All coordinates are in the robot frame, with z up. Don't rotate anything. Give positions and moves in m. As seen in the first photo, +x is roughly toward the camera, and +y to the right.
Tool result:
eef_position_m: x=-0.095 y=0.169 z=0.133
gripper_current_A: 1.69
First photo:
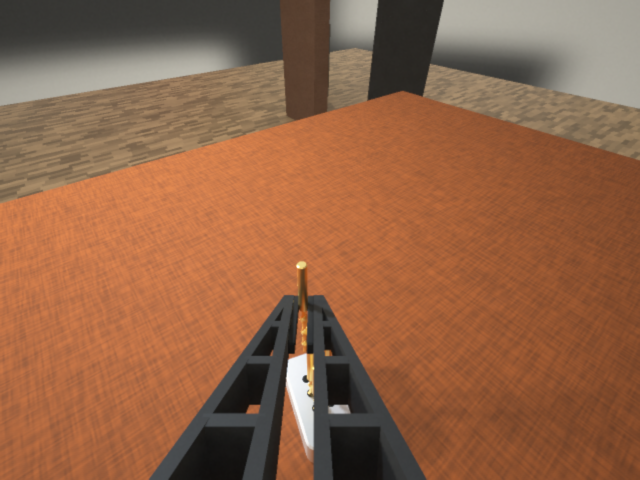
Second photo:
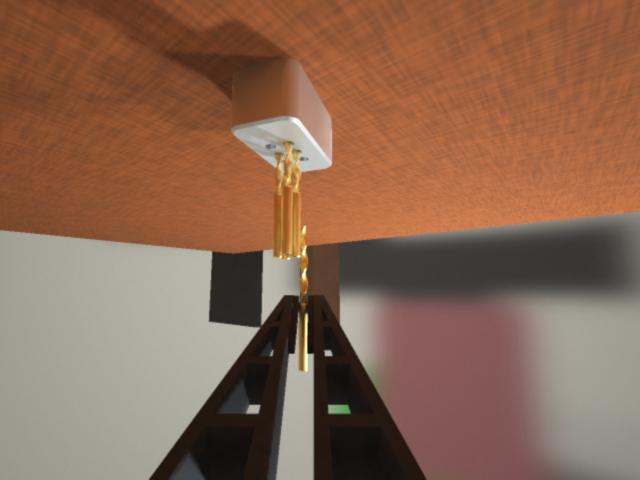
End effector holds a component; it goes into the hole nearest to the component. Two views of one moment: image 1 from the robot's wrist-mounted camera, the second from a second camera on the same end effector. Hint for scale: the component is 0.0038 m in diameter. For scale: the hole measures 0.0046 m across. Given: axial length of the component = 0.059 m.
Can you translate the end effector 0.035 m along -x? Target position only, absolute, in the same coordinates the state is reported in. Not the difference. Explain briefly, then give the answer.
Now at x=-0.095 y=0.169 z=0.133
Move by x=-0.035 y=0.000 z=0.000
x: -0.095 - 0.035 = -0.130
y: 0.169 + 0.000 = 0.169
z: 0.133 + 0.000 = 0.133
Answer: x=-0.130 y=0.169 z=0.133
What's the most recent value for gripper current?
1.69 A
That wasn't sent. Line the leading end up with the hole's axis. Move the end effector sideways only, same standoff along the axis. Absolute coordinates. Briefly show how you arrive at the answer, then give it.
Now at x=-0.095 y=0.169 z=0.133
Move by x=0.001 y=0.000 z=0.000
x: -0.095 + 0.001 = -0.094
y: 0.169 + 0.000 = 0.169
z: 0.133 + 0.000 = 0.133
Answer: x=-0.094 y=0.169 z=0.133
